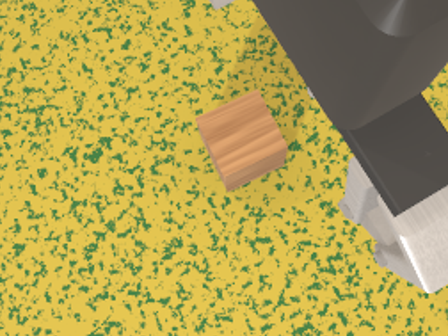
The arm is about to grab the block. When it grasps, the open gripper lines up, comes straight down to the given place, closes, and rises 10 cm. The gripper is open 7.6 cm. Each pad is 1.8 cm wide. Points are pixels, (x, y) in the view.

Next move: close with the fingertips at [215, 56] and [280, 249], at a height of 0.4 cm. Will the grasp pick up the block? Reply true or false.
true
